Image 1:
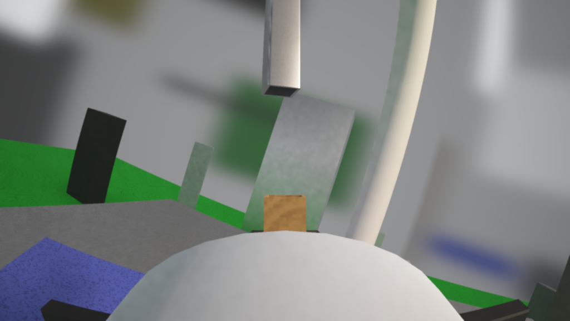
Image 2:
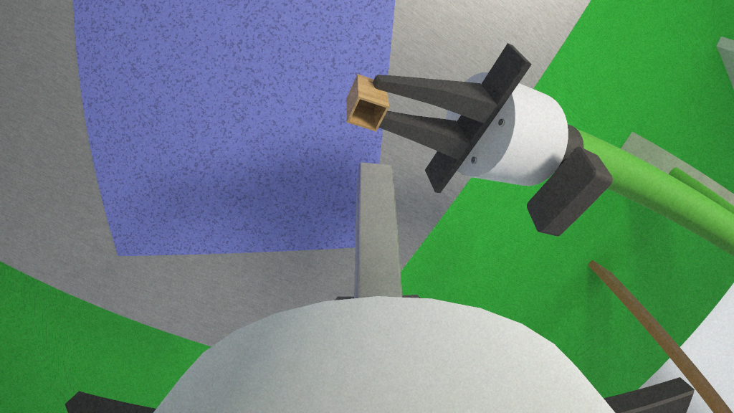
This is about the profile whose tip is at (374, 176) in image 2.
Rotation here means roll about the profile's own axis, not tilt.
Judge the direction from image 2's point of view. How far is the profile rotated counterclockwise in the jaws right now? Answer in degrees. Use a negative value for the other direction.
-8.3
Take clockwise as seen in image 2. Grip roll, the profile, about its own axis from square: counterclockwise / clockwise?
clockwise
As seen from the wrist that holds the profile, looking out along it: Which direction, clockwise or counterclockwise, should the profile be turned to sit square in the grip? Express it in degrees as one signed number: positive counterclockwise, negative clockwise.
8.3
